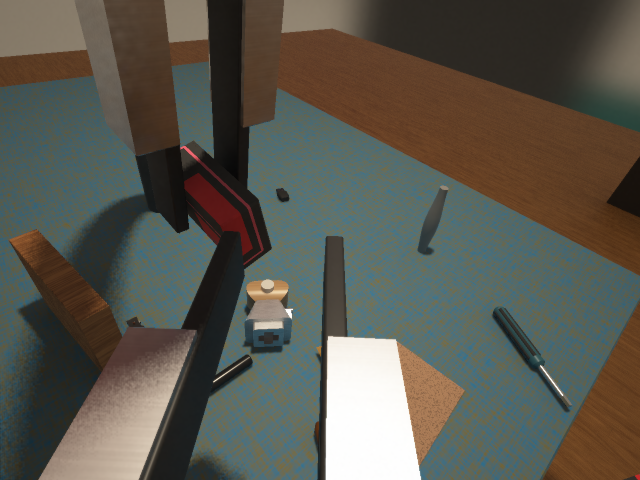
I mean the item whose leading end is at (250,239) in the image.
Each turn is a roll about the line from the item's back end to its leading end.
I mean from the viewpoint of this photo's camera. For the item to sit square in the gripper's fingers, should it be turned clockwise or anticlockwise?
Clockwise
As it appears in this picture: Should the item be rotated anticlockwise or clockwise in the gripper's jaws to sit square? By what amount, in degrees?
Clockwise, 16 degrees
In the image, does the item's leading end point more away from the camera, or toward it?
Toward
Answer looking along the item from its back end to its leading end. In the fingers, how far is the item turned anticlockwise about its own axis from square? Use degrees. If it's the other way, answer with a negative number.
-16
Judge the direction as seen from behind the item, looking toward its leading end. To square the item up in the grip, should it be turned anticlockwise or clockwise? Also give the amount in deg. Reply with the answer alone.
Anticlockwise, 16 degrees
